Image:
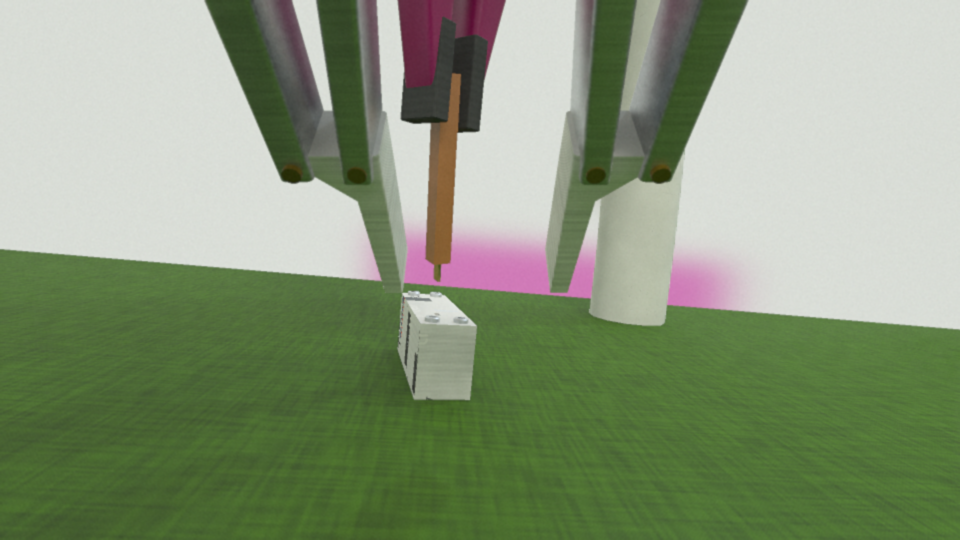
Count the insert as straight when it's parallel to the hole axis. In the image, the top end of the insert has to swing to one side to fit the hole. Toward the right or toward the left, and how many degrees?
Toward the right, 2°
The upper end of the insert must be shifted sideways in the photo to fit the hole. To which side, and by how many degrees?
Right, 2°
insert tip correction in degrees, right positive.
-2
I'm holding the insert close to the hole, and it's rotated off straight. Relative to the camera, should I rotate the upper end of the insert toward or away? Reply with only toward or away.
away
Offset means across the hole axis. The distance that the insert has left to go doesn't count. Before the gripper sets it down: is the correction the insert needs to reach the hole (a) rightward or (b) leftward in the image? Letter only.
a
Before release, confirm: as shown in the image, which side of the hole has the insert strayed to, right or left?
Left
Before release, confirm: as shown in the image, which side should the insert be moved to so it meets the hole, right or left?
Right
